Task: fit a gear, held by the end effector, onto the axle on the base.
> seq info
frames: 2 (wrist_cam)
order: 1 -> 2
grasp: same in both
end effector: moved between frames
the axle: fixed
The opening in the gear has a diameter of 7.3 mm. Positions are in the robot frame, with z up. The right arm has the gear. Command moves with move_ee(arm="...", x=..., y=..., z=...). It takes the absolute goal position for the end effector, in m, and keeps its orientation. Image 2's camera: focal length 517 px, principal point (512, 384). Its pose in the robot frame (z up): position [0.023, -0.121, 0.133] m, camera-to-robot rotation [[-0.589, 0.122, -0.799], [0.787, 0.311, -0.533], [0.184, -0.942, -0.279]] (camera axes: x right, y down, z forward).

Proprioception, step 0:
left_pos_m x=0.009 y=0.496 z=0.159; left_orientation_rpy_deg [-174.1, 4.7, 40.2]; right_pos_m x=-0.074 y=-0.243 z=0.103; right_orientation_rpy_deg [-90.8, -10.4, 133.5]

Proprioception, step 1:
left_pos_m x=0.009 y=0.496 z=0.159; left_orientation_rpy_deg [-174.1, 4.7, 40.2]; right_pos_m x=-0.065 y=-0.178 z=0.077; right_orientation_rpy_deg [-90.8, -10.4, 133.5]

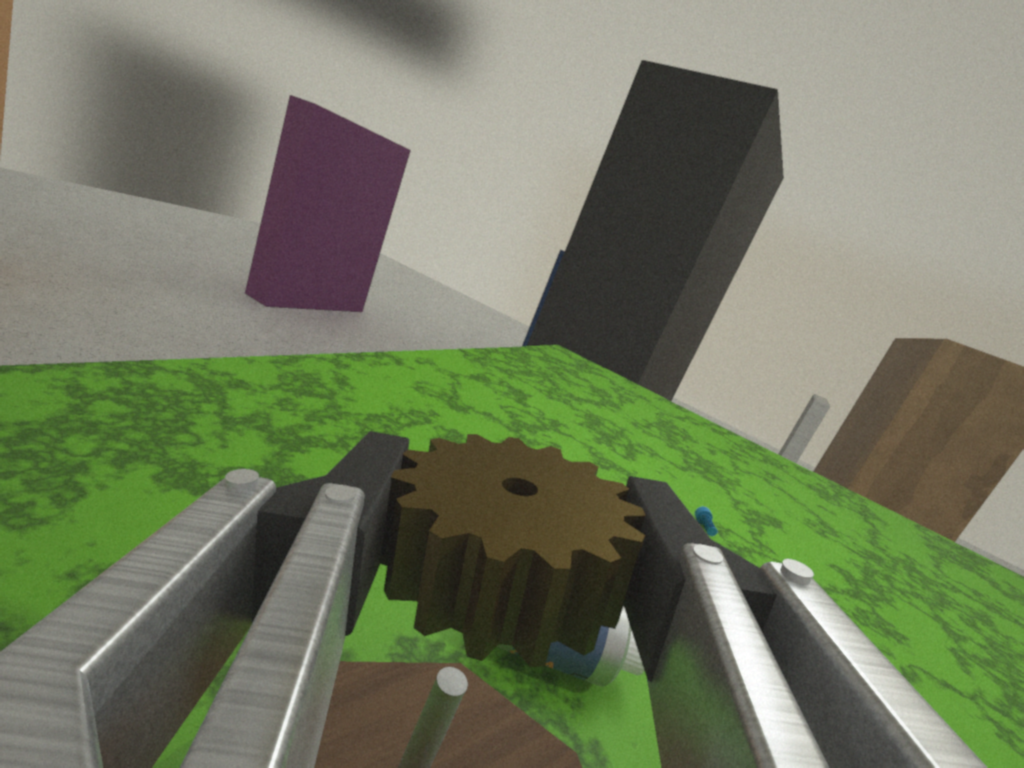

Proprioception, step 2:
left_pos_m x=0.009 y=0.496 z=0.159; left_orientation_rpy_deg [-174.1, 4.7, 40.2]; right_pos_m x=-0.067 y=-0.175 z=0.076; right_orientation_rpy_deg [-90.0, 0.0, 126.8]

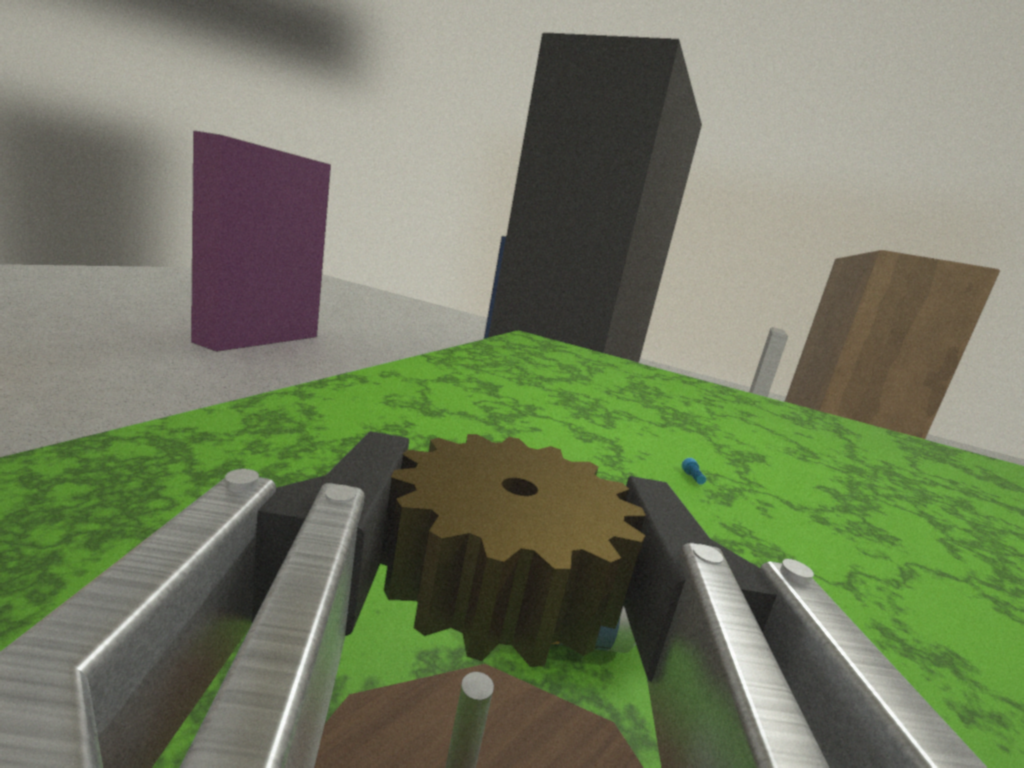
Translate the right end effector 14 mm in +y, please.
move_ee(arm="right", x=-0.067, y=-0.161, z=0.076)
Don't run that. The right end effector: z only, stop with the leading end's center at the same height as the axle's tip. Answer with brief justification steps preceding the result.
Now at x=-0.067 y=-0.175 z=0.076
Move by x=0.000 y=0.000 z=-0.031
x: -0.067 + 0.000 = -0.067
y: -0.175 + 0.000 = -0.175
z: 0.076 - 0.031 = 0.045
Final answer: move_ee(arm="right", x=-0.067, y=-0.175, z=0.045)
